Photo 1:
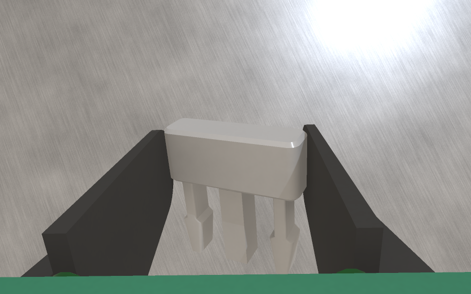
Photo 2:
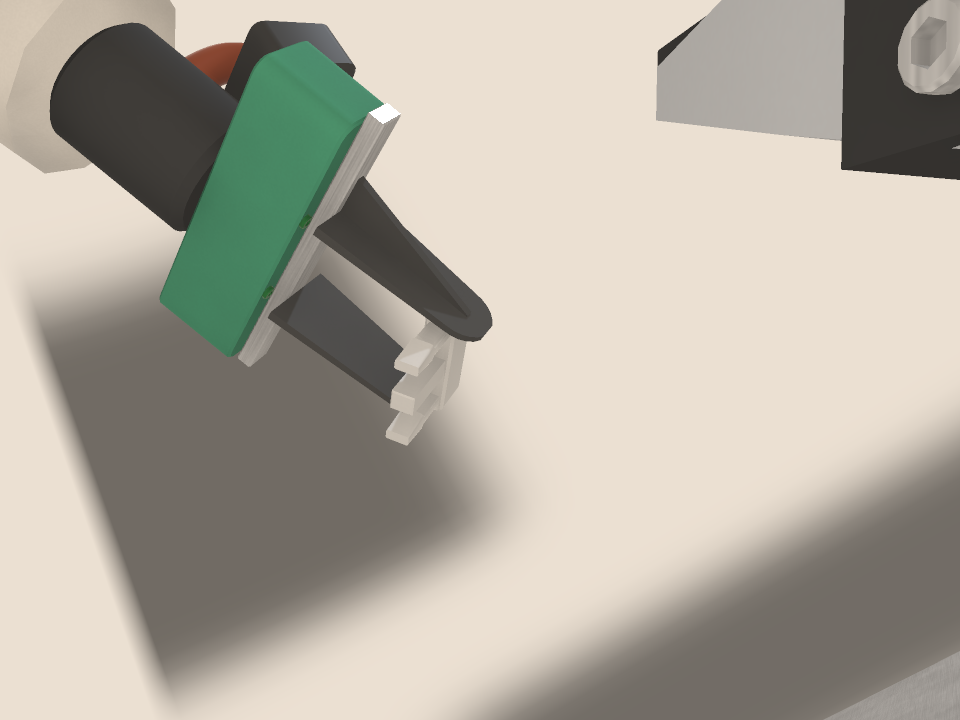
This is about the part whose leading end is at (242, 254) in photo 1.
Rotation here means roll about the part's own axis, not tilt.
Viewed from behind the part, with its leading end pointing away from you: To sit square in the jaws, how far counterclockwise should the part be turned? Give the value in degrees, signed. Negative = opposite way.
23
